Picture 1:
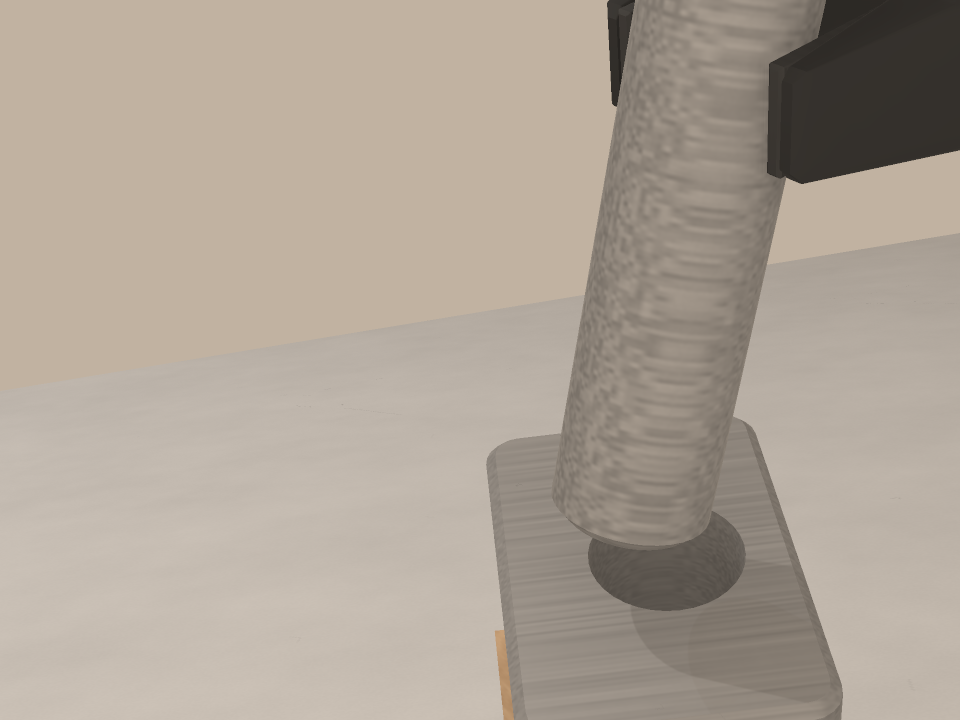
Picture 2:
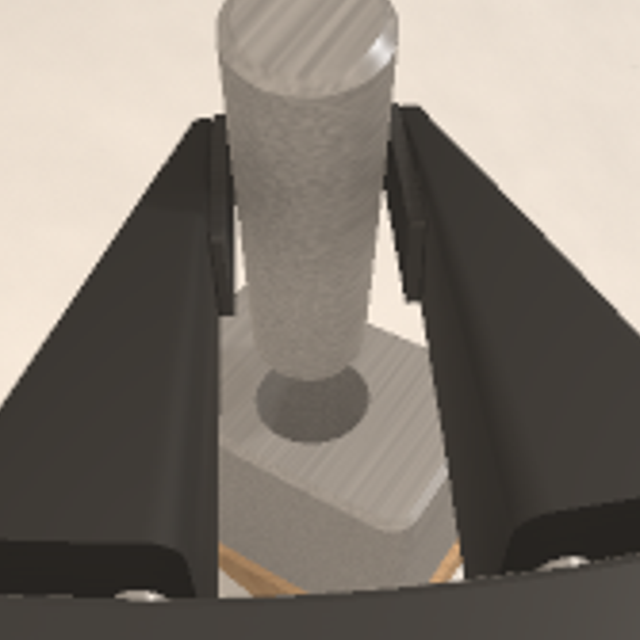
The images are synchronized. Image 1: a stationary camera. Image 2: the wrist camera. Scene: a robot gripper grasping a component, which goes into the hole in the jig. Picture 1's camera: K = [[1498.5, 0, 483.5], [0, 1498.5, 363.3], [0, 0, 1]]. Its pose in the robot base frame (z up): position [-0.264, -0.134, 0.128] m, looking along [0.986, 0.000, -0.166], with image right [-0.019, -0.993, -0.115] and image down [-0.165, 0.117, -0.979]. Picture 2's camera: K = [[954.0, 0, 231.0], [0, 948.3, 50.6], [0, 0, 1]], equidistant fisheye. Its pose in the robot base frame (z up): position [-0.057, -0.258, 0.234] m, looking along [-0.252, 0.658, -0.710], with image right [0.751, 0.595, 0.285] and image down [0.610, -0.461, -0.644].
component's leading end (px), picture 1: (628, 514)
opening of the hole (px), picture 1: (666, 553)
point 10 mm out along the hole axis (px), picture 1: (664, 504)
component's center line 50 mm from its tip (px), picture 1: (693, 180)
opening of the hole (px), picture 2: (312, 398)
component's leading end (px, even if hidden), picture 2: (308, 332)
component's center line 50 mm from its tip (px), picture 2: (308, 205)
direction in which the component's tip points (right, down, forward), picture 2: [0.07, 0.65, 0.75]
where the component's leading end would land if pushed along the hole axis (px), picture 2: (310, 371)
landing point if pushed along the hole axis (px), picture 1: (631, 578)
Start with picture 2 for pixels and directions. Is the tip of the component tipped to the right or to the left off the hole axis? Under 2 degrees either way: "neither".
neither
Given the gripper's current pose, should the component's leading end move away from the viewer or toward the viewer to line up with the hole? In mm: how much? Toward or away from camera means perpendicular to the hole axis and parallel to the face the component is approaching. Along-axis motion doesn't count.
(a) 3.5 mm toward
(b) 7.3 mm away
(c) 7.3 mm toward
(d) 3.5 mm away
c
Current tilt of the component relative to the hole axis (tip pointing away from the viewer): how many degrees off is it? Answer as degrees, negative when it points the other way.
18
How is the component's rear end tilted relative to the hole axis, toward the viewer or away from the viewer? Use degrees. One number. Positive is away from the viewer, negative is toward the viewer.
-18
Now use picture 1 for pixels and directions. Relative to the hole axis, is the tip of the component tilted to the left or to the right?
left
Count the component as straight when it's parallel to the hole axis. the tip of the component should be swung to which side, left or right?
right
